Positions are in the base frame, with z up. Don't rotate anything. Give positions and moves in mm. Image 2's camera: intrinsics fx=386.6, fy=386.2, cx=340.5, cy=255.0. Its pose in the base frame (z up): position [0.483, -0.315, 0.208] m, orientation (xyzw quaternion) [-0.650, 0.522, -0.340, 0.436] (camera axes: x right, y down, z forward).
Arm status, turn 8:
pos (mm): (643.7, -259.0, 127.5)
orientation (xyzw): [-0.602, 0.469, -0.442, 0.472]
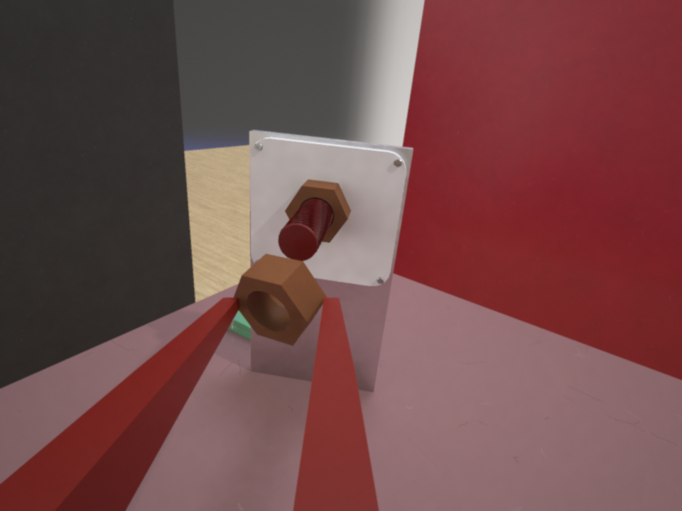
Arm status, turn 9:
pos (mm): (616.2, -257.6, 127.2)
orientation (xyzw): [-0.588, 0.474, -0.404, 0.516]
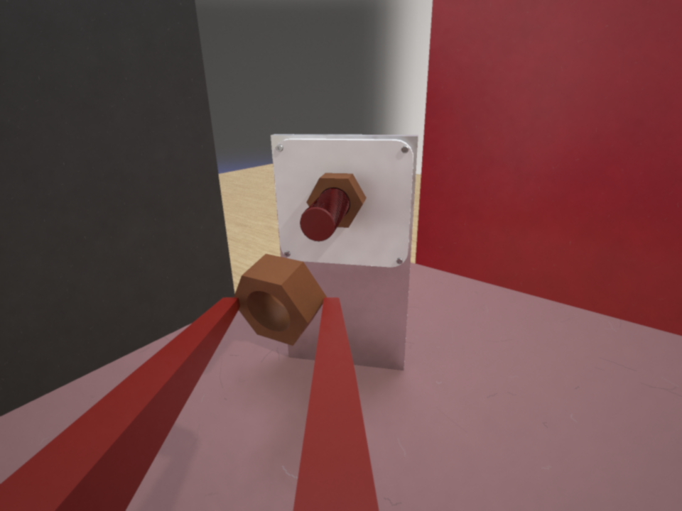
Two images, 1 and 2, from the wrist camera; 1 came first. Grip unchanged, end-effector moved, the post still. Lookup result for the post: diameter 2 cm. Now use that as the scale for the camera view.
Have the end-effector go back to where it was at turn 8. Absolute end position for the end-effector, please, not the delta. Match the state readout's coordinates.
(643.7, -259.0, 127.5)

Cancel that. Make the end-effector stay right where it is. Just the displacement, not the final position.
(0.0, 0.0, 0.0)
